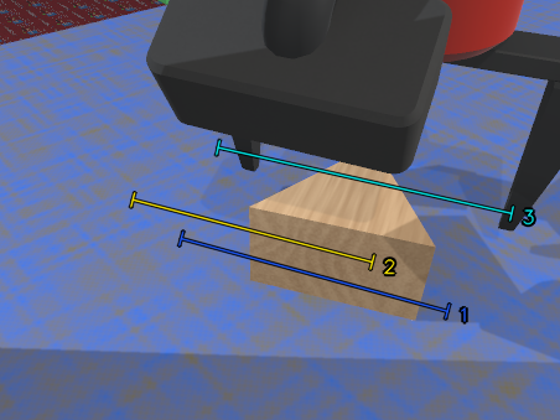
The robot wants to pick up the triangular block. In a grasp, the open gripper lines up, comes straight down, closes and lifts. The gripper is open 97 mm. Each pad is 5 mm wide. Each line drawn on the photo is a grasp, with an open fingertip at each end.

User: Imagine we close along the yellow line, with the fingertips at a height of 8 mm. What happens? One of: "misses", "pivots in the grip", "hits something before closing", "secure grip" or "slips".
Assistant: hits something before closing
